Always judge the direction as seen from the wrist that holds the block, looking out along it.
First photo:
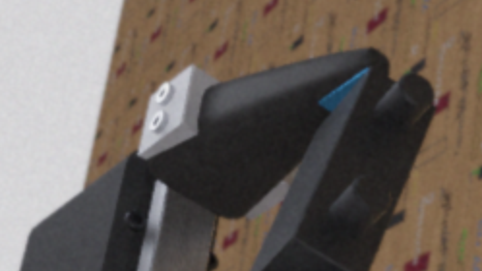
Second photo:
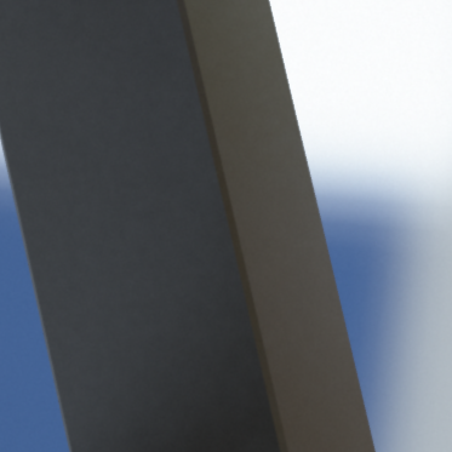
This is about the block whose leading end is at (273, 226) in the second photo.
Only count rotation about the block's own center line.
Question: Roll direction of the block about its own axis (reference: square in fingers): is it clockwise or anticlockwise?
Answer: anticlockwise

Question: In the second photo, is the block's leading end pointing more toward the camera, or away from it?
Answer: away

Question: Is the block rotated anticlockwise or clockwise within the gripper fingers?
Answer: anticlockwise
